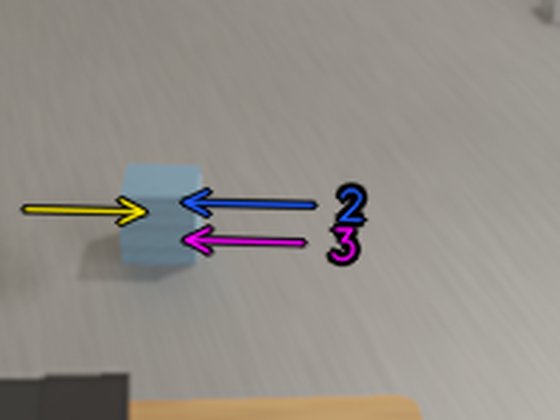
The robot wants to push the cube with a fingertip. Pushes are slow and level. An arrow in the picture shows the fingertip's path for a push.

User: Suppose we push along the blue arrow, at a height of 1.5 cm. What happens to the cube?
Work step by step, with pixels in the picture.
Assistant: The push goes from (313, 205) to (185, 202).
In the picture, it goes mostly left.
The center of mass is at (161, 214).
The push's line passes above the center of mass.
Pushing left, above the center of mass, turns it counterclockwise.
Answer: It slides, and turns counterclockwise by about 30° (seen from above).
